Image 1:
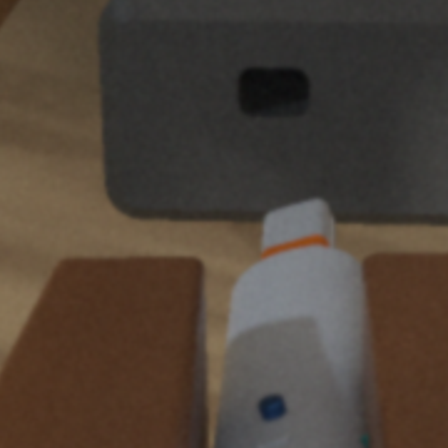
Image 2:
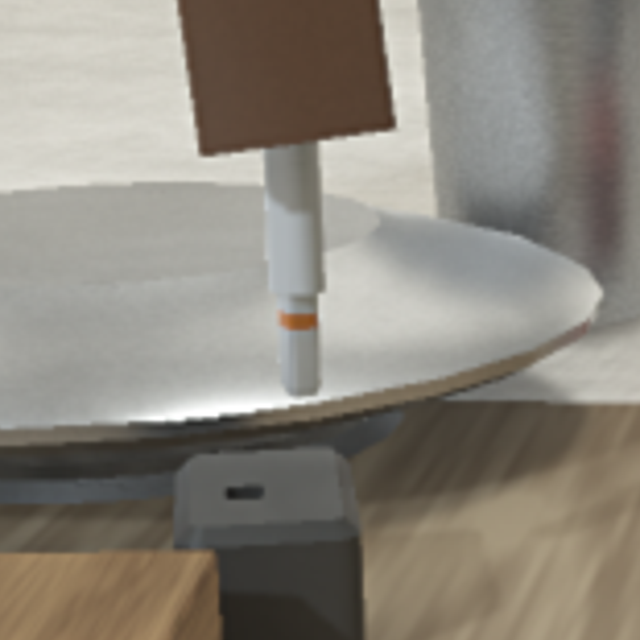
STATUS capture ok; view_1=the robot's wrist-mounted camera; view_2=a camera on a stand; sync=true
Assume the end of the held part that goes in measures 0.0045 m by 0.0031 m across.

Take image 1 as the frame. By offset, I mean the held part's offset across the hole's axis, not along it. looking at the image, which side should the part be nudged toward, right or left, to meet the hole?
left

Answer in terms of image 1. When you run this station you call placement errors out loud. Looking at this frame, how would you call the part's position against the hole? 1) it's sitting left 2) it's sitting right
2

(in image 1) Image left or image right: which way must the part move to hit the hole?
Image left

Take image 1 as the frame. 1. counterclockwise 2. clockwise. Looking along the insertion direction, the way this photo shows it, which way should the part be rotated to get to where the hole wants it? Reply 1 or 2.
2

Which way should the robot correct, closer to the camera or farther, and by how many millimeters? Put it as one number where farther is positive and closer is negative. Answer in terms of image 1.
-5.3 mm

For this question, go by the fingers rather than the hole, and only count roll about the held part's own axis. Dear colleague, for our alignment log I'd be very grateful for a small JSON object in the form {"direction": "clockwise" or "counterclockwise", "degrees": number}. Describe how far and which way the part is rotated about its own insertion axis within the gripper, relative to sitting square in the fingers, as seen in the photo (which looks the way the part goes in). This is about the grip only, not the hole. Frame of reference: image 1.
{"direction": "counterclockwise", "degrees": 17}

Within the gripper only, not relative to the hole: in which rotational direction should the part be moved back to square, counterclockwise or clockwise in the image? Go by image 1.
Clockwise

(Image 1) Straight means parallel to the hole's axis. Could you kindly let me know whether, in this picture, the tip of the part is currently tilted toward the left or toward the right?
The tip is tilted toward the left.
